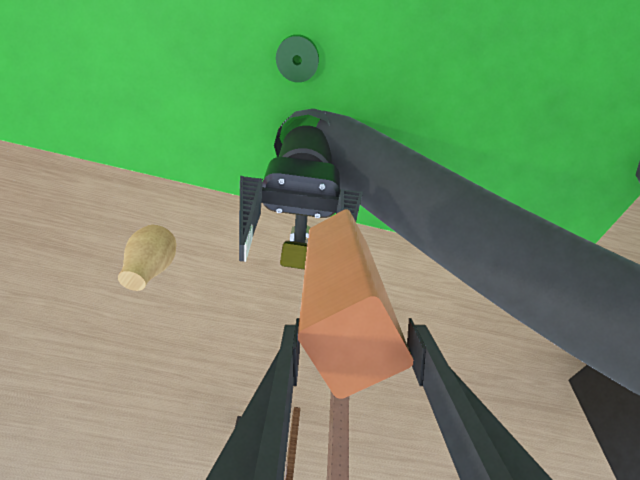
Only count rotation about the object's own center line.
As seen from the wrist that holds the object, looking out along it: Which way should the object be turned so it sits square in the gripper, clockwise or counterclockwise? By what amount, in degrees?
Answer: clockwise, 29°
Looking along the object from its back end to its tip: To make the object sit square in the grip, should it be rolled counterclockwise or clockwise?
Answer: clockwise
